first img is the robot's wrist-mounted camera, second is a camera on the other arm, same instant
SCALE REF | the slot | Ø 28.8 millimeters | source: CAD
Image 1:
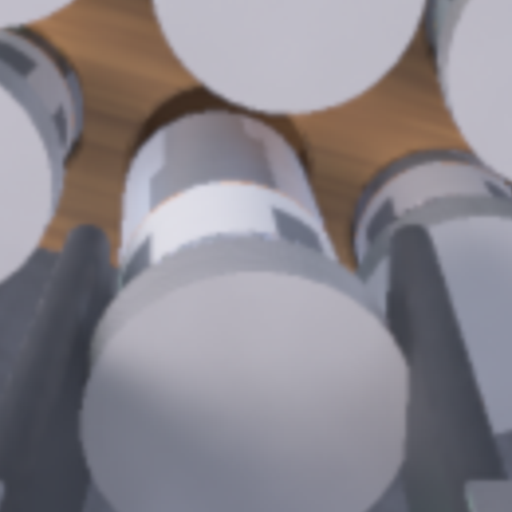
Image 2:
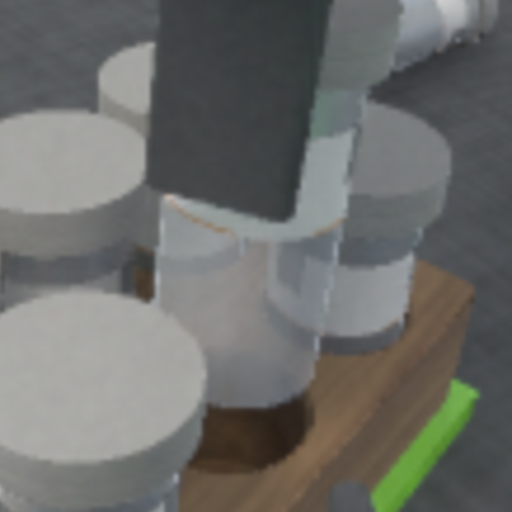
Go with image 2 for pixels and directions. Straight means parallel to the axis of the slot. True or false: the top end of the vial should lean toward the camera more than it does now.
True
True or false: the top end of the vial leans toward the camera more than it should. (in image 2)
False
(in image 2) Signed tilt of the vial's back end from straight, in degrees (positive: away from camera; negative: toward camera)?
+5°
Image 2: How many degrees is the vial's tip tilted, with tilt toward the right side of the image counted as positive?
-3°
